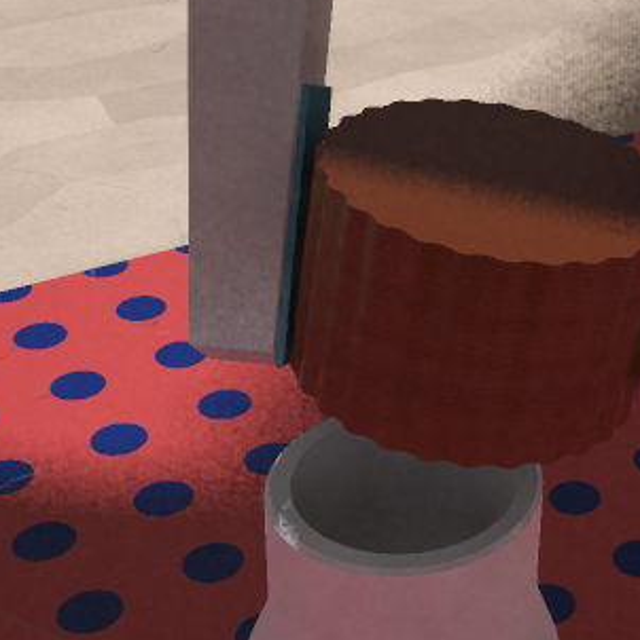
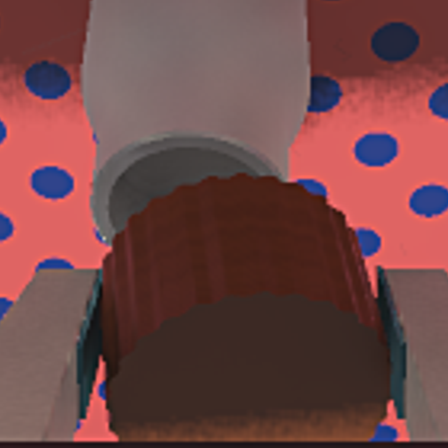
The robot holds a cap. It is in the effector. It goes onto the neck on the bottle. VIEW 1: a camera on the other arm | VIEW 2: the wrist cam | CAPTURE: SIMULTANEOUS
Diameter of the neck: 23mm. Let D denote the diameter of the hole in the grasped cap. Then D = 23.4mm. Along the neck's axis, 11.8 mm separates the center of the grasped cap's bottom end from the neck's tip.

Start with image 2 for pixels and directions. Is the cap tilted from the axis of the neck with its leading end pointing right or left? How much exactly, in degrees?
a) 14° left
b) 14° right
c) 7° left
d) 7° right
c
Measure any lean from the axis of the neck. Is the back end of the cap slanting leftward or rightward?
It slants rightward.
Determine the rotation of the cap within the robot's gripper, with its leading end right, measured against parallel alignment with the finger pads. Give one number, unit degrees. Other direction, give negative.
-7
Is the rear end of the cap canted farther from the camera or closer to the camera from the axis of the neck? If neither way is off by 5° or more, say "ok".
ok
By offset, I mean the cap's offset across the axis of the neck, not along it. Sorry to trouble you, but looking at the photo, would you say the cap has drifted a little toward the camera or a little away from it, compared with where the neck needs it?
toward
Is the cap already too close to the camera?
Yes
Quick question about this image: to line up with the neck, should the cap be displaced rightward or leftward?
It should be displaced leftward.
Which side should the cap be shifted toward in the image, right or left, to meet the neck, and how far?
Left, 5 mm
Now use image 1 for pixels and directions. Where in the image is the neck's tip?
(407,478)
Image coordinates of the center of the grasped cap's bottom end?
(470,364)
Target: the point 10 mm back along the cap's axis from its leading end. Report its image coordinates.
(489,259)
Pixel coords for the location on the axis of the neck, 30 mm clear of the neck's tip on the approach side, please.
(411,168)
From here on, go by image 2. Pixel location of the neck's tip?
(190,211)
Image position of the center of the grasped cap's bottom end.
(232,278)
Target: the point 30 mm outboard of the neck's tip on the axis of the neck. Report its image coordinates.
(181,418)
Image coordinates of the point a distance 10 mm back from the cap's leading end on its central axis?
(243,344)
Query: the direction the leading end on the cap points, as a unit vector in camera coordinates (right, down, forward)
[-0.12, -0.62, 0.77]
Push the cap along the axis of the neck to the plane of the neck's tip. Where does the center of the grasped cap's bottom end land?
(232,204)
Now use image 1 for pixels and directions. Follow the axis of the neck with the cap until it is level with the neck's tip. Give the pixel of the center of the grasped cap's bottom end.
(465,476)
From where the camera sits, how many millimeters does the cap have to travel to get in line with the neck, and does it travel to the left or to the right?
5 mm, to the left
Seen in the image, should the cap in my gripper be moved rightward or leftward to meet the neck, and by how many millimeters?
Leftward, 5 mm
